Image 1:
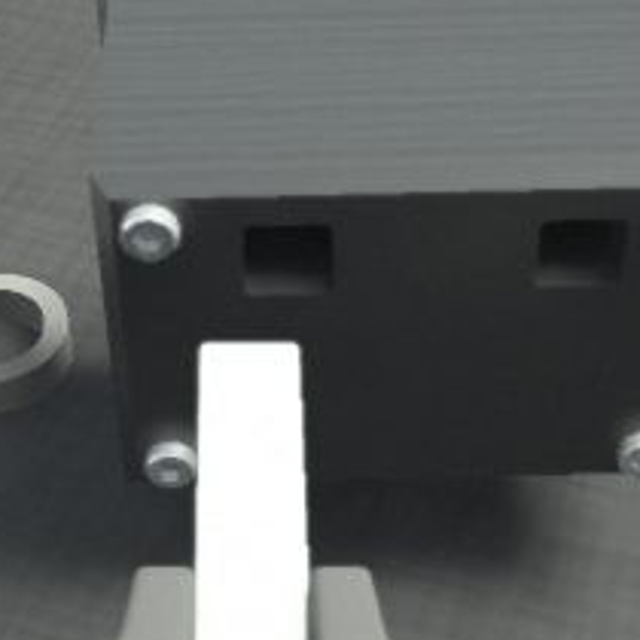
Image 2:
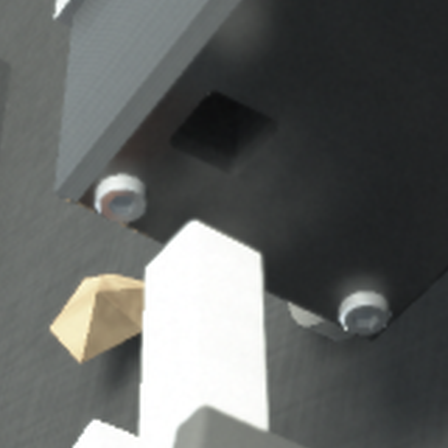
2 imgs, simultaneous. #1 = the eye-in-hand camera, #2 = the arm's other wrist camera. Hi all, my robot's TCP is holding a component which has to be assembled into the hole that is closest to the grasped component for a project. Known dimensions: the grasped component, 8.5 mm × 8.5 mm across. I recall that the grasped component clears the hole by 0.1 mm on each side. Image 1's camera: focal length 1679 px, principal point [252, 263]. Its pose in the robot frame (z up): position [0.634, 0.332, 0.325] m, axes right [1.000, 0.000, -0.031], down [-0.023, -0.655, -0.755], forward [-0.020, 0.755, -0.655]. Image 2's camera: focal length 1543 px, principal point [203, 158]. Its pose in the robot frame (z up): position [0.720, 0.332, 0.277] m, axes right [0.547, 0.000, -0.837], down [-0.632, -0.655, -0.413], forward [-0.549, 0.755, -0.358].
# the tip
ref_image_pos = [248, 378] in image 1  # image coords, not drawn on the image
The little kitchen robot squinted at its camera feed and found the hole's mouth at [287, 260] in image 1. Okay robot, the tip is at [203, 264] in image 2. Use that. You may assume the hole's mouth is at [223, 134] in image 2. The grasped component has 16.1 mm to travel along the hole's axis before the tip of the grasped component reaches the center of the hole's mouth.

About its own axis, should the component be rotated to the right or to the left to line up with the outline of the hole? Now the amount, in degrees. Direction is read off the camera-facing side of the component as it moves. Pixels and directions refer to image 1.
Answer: Left, 1.8°

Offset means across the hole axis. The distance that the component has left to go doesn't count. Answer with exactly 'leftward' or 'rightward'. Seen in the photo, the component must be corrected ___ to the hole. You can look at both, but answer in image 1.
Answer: rightward
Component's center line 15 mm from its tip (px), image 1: [250, 506]
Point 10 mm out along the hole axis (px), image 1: [289, 331]
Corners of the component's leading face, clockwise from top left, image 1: [200, 344], [297, 343], [295, 411], [201, 412]
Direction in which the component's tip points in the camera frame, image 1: [-0.01, -0.65, 0.76]
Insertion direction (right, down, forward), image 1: [0.00, -0.66, 0.76]
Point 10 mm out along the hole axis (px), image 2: [224, 199]
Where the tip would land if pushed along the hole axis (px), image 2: [203, 156]
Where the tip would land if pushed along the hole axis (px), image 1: [249, 260]
